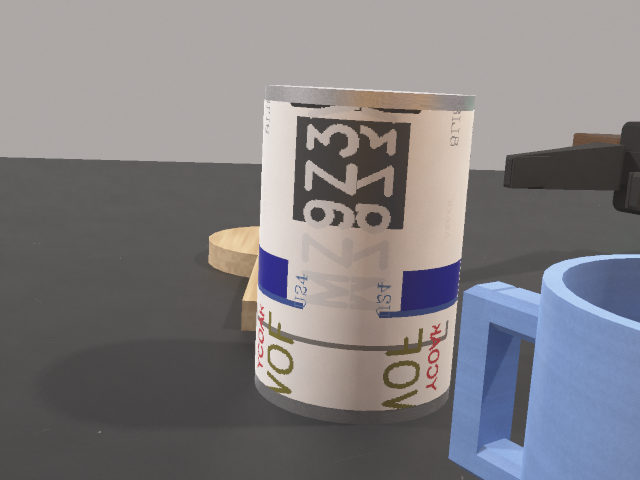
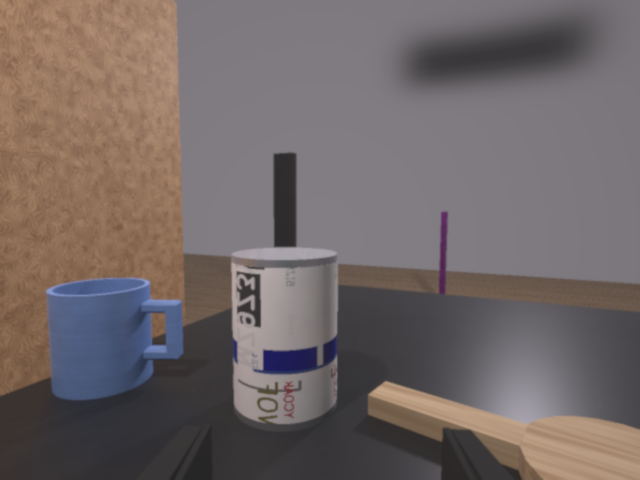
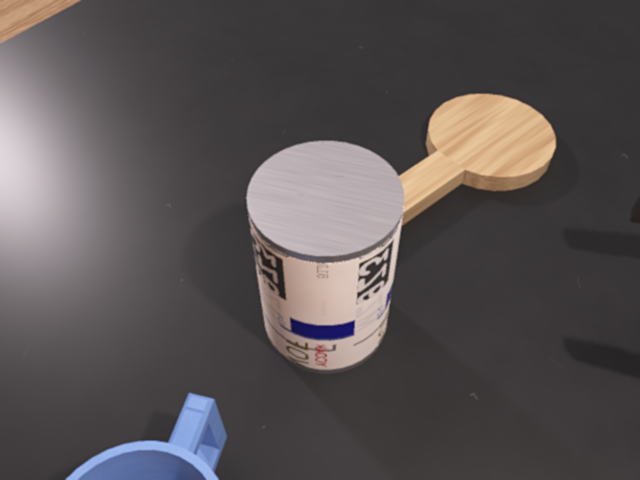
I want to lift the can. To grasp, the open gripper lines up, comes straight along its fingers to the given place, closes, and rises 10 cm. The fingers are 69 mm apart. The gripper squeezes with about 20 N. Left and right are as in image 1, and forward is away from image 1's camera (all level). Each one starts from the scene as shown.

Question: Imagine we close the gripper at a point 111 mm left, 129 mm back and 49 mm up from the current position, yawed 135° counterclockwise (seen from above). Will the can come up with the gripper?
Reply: No.

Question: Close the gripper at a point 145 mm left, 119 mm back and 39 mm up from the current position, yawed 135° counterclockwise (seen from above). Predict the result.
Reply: It slips out as the fingers close.

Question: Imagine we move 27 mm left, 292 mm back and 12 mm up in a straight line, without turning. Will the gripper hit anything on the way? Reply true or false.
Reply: true

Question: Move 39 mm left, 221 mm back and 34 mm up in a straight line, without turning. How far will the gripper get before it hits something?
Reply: All the way

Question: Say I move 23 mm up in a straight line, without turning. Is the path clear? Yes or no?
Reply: Yes

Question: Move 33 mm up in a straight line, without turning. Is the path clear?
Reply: Yes.
